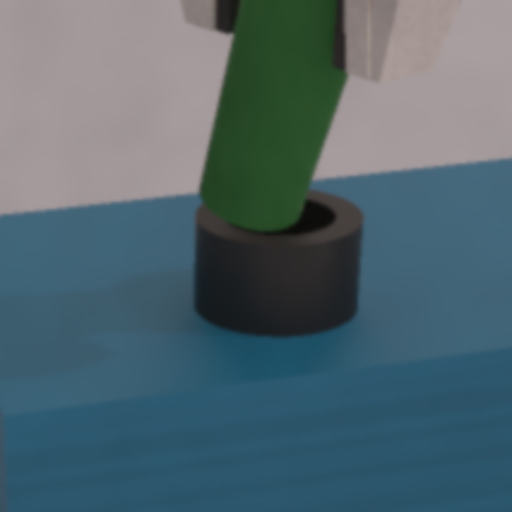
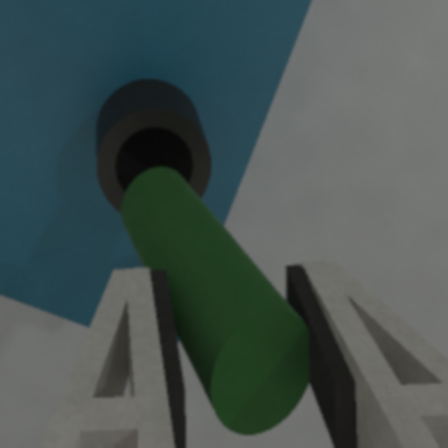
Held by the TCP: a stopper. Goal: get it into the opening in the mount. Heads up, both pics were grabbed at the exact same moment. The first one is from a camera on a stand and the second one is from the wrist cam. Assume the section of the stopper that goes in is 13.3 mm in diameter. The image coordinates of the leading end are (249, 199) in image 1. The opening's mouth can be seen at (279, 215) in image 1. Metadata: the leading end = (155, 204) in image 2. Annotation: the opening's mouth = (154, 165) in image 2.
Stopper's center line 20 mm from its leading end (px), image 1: (293, 45)
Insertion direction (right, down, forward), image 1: [0.01, 0.85, 0.53]
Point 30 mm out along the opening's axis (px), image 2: (178, 311)
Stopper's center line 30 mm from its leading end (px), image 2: (253, 355)
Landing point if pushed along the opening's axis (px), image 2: (153, 192)
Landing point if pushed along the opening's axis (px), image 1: (248, 223)
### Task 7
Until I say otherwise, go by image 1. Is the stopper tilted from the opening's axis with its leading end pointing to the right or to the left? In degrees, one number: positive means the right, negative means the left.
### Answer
-12
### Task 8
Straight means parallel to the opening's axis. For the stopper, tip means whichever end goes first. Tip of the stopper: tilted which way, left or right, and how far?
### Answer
12° to the left
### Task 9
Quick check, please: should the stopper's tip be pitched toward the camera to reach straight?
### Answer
Yes
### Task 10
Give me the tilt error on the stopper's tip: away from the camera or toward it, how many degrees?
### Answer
Away from the camera, 13°
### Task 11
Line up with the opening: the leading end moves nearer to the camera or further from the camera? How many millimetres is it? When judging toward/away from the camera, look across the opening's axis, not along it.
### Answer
Further, 3 mm
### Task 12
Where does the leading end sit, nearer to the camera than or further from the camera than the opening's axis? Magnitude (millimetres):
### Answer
Nearer, 3 mm
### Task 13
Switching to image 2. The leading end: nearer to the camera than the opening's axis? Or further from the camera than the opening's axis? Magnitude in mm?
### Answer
Further, 5 mm
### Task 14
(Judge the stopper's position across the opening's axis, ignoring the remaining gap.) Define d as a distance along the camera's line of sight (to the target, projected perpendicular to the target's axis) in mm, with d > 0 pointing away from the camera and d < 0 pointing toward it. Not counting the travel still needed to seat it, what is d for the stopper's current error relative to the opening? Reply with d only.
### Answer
5
